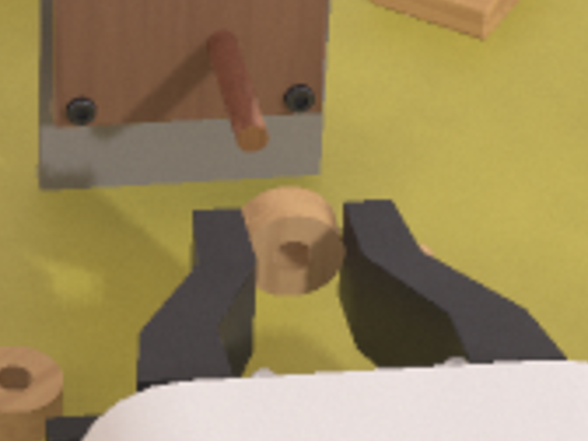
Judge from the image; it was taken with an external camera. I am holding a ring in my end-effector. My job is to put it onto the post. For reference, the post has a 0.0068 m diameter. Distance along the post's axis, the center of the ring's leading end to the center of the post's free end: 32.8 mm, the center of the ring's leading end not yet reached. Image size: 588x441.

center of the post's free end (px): (252, 139)
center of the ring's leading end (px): (285, 226)
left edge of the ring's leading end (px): (235, 239)
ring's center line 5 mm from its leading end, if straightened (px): (290, 242)
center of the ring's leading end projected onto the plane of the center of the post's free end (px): (252, 126)
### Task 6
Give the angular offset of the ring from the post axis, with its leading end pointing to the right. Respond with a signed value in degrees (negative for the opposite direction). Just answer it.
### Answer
3
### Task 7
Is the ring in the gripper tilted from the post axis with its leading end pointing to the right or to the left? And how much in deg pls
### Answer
right, 3°
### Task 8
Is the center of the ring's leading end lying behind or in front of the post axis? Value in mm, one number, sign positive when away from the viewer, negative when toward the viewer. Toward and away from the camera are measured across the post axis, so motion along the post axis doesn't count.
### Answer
-3.1
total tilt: 3°
